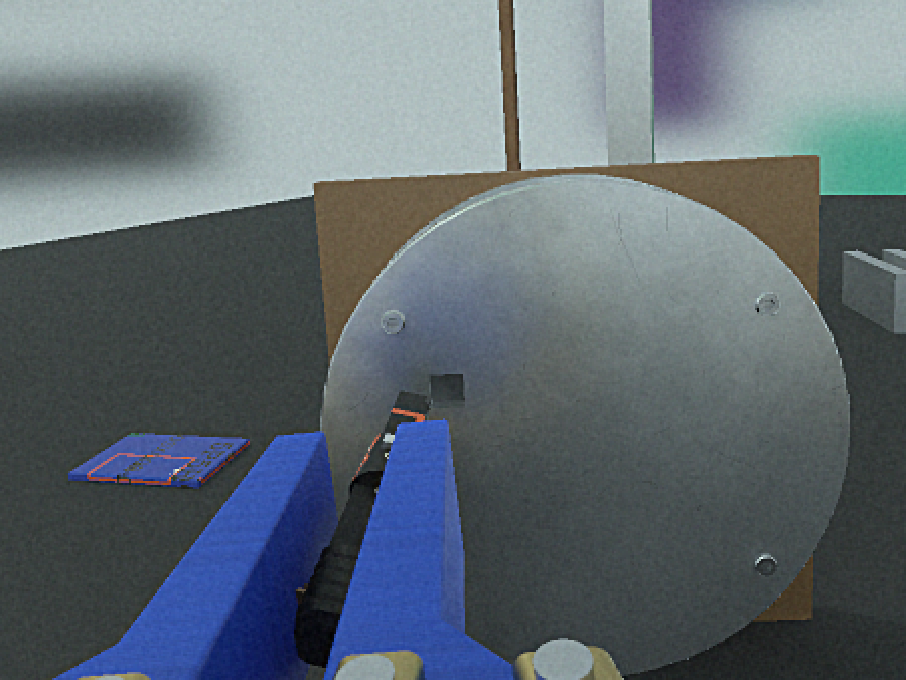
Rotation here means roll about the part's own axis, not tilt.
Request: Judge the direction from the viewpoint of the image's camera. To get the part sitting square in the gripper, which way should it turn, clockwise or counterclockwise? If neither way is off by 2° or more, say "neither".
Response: counterclockwise
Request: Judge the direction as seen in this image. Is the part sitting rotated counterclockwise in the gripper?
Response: no
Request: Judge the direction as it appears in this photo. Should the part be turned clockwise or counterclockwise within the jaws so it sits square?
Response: counterclockwise
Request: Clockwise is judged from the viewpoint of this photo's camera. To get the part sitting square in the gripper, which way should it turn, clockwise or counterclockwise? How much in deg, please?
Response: 16.0° counterclockwise
